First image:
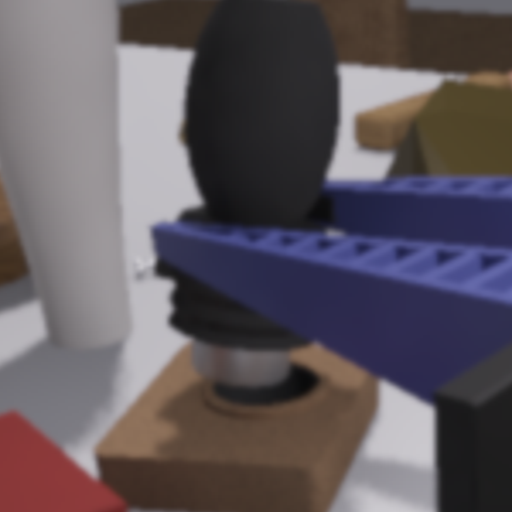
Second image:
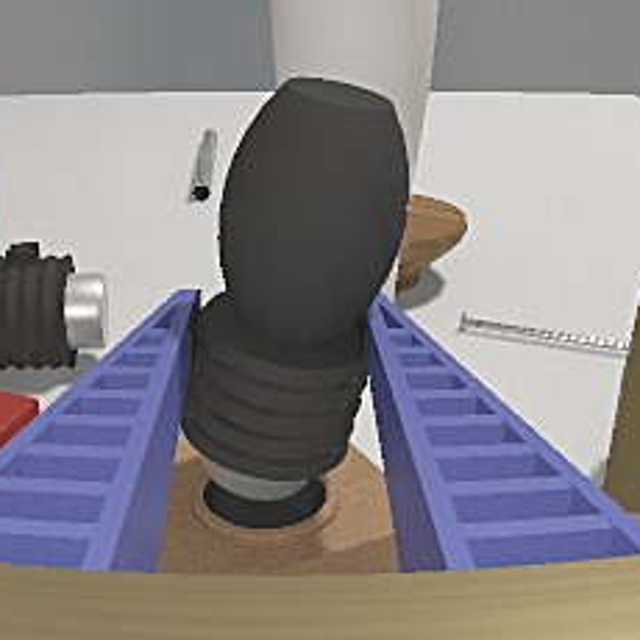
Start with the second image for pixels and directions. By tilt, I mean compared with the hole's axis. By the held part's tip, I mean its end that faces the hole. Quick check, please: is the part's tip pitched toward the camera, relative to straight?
No

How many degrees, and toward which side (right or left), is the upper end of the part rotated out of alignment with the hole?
11° to the right

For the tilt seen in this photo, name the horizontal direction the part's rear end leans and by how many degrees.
Right, 11°

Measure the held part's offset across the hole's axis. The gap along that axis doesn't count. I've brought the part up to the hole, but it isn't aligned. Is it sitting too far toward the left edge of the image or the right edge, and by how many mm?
The left edge, 1.6 mm

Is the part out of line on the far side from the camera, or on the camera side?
On the far side from the camera, 5.5 mm.

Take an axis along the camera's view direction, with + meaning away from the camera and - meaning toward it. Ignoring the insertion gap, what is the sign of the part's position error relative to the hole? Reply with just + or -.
+
